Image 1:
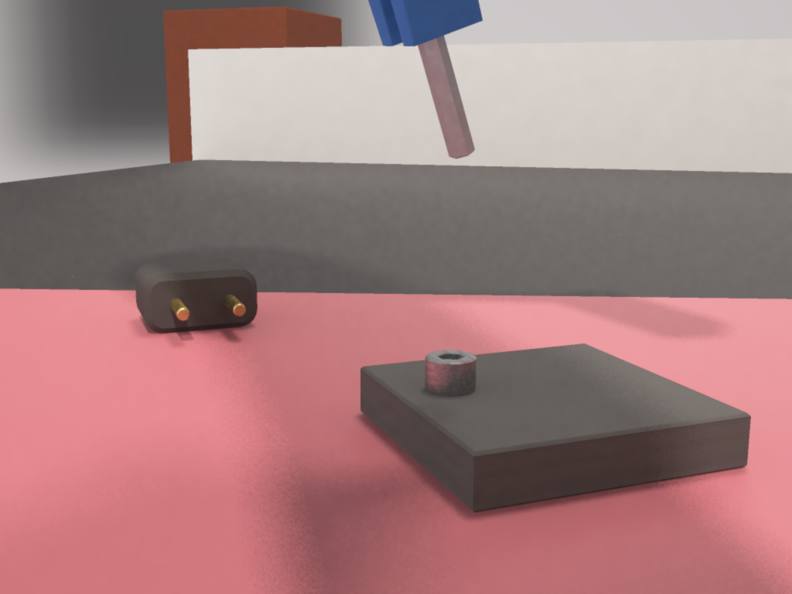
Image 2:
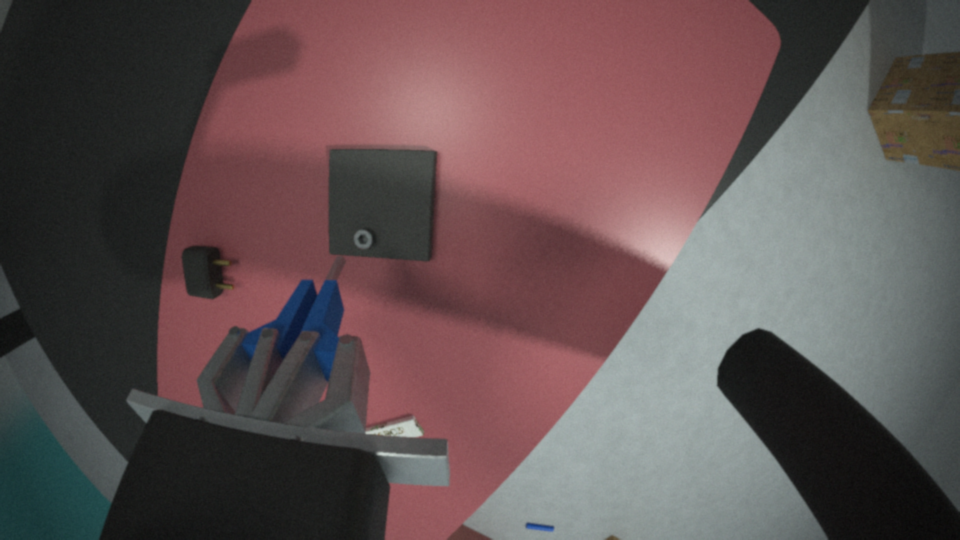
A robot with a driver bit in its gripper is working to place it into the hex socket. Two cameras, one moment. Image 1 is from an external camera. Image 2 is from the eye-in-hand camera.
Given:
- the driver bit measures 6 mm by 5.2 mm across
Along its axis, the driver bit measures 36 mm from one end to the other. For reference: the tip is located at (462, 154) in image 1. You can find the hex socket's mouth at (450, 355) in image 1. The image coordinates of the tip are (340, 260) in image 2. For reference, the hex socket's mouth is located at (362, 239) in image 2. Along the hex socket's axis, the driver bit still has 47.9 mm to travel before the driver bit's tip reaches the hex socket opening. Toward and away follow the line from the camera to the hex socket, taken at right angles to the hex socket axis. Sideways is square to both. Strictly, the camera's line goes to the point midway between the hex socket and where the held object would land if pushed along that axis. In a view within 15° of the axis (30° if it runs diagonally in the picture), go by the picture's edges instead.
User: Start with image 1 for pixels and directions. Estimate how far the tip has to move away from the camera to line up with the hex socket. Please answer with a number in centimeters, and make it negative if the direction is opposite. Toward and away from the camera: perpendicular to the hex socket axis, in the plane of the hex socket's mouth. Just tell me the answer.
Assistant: 0.46

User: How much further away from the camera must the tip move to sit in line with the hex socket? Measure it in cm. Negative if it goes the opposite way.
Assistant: 0.46

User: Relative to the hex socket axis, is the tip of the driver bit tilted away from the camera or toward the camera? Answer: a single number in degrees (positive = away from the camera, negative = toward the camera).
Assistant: 12

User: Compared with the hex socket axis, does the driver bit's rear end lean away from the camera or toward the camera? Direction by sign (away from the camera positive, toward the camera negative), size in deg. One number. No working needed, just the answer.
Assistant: -12

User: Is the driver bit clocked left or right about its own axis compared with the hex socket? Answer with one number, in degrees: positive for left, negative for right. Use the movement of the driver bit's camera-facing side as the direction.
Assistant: -2
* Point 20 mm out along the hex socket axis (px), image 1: (451, 273)
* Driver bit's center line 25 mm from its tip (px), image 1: (432, 45)
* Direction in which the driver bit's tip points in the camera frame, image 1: [0.29, 0.89, 0.36]
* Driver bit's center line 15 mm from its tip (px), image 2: (331, 278)
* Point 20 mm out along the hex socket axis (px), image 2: (351, 246)
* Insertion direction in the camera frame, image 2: [0.02, -0.29, 0.96]
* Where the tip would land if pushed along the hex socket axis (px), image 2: (370, 240)
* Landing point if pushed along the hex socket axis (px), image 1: (459, 361)

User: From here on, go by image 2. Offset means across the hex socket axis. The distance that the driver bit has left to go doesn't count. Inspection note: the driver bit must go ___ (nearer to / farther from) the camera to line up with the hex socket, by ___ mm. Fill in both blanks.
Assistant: Farther from, 4.1 mm

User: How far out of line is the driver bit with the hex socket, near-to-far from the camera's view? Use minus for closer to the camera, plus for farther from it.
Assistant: -4.1 mm
